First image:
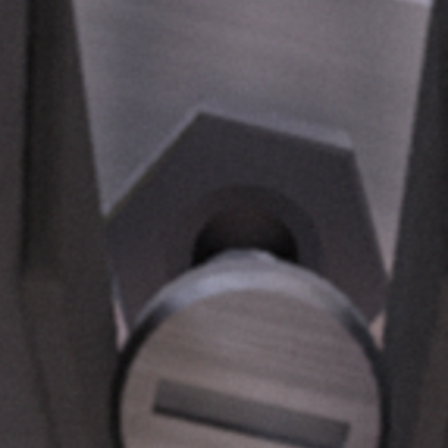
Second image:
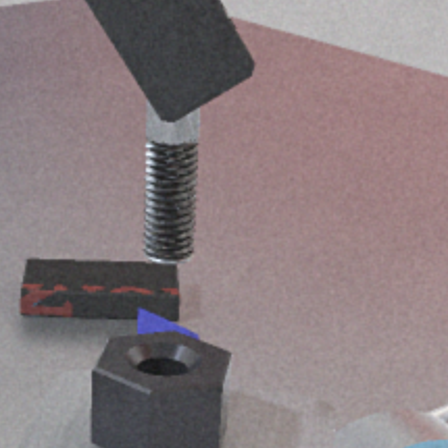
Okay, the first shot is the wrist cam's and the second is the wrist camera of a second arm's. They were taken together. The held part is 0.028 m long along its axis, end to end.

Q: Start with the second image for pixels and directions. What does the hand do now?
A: It's lined up and straight, so guide it straight in.
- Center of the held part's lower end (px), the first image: (244, 306)
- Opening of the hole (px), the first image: (245, 265)
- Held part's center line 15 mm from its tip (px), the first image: (247, 358)
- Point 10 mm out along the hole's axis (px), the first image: (244, 294)
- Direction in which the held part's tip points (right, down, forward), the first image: [-0.02, -0.34, 0.94]
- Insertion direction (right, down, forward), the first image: [-0.01, -0.35, 0.94]
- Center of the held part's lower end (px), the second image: (168, 255)
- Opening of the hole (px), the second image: (162, 358)
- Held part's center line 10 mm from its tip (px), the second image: (171, 173)
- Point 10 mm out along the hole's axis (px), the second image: (166, 281)
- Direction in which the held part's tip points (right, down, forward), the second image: [0.03, 0.93, 0.37]
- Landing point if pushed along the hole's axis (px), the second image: (163, 358)
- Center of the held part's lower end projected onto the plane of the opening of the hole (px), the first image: (245, 267)
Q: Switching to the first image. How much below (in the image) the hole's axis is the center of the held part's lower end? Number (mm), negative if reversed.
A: 0.1
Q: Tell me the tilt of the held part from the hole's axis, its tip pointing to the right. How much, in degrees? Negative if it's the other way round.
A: -1
